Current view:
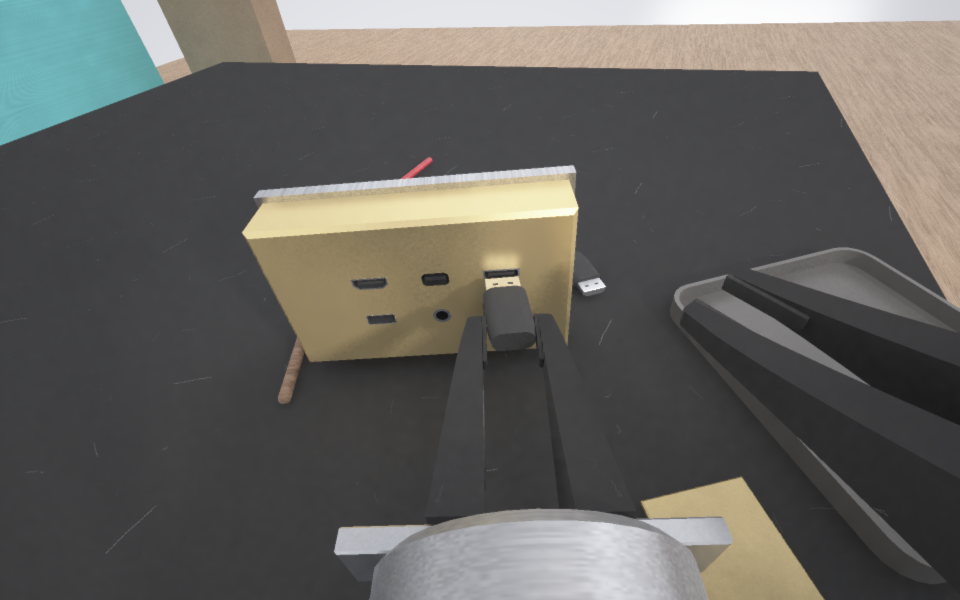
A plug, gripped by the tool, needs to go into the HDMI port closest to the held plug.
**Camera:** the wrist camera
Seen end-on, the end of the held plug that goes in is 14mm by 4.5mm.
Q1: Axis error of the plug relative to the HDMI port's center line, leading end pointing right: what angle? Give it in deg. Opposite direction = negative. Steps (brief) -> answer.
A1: Leading end at x=501, y=281
30 mm back along its center line: x=511, y=330
If it were straight, that would be at x=505, y=333
The difference has a component of 6.0 px right
At about 2.7 px/mm, that's 6.0 / 2.7 = 2.2 mm
Its tail end leans asin(2.2 / 30) = 4° that way, so its leading end points left
So: -4
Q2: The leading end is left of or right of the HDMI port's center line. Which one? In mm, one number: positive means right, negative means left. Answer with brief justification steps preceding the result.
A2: Leading end at x=501, y=281, HDMI port at x=501, y=274
Gap along the axis ≈ 3.5 mm
Pushed straight in, it lands at x=501, y=276
Its miss has a component of 0.2 px left
Scale that way ≈ 2.34 px/mm
Offset = 0.2 / 2.34 = 0.1 mm
So: -0.1
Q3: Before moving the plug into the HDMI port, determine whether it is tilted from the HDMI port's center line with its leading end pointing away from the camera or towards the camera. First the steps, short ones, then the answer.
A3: If it were straight, the plug would be seen about 40° from end-on
It's seen about 38° from end-on
Its tail end leans 40 - 38 = 2° towards the camera, so its leading end points away from the camera
So: Away
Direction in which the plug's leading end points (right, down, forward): [-0.08, -0.64, 0.77]
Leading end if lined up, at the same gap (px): x=501, y=280
